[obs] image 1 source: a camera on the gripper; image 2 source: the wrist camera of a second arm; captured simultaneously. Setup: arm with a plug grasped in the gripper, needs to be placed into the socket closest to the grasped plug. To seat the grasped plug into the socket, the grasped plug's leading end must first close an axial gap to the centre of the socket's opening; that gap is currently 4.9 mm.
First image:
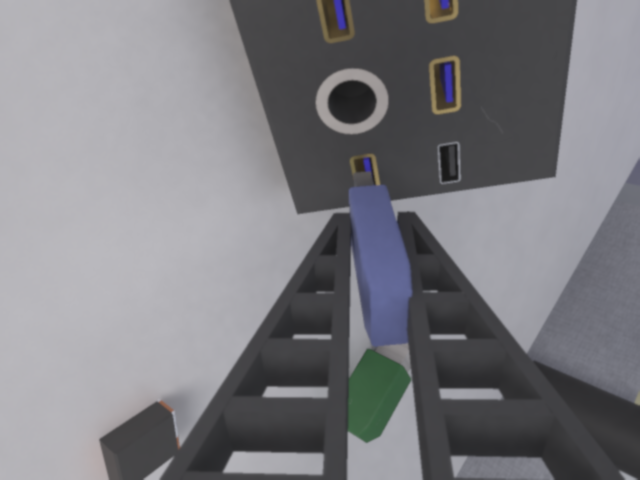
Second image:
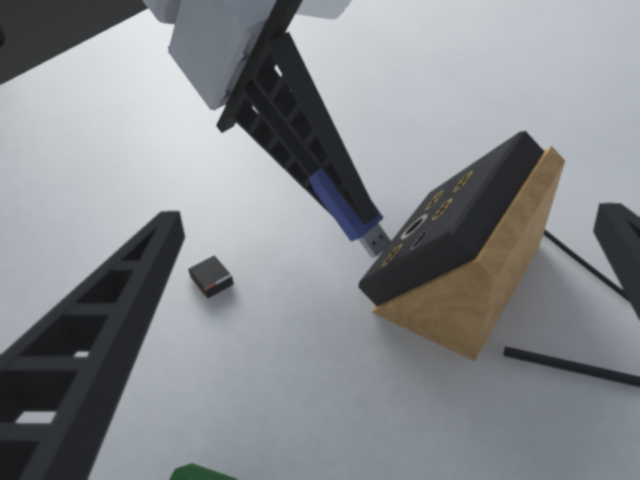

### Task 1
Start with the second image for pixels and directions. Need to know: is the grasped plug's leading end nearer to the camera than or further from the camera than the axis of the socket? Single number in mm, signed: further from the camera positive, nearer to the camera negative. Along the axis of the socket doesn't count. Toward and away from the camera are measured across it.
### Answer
0
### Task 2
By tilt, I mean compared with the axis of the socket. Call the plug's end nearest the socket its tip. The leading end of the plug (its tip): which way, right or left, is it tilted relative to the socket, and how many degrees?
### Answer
Left, 8.7°
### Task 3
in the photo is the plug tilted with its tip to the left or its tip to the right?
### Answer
left
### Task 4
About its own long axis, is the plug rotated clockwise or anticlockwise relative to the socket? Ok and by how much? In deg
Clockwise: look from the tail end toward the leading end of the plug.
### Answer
Clockwise, 8.2°
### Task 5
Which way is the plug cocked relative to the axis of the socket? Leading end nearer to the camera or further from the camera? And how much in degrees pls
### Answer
Further, 0.4°
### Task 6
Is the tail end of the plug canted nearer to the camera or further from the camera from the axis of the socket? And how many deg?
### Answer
Nearer, 0.4°
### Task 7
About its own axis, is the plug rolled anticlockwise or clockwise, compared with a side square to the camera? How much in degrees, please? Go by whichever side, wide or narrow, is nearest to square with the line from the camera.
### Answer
Anticlockwise, 31.7°
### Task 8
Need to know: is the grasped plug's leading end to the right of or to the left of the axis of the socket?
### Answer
Left
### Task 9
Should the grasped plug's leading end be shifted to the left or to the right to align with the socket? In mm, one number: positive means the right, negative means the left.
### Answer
2
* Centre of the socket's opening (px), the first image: (365,176)
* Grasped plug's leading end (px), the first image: (362,191)
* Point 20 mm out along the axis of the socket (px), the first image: (368,225)
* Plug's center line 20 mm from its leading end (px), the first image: (372,234)
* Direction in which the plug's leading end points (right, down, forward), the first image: [-0.05, -0.59, 0.81]
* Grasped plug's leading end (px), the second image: (382,250)
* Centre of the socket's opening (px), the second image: (391,255)
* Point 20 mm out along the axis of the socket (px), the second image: (362,225)
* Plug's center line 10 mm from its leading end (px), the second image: (370,233)
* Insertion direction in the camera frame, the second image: [0.70, 0.71, 0.09]
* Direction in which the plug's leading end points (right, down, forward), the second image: [0.58, 0.81, 0.11]
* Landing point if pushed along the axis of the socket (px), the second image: (389,257)
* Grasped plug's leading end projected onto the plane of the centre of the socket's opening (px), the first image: (361,180)
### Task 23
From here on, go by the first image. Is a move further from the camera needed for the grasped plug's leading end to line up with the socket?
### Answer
No
